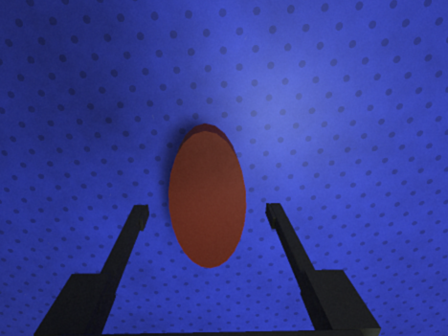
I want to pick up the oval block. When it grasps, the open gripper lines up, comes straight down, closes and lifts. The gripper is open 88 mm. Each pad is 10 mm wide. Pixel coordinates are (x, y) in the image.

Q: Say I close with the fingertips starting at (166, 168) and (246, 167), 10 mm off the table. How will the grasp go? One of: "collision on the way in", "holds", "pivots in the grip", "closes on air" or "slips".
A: holds
